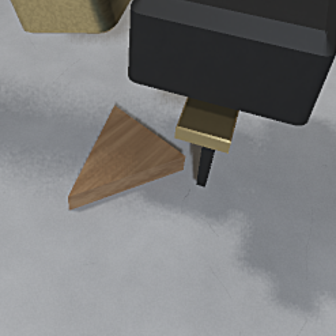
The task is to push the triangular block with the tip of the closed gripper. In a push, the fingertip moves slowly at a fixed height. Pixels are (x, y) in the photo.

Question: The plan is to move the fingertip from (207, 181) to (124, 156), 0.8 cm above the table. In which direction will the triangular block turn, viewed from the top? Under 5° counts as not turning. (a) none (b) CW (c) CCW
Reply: c
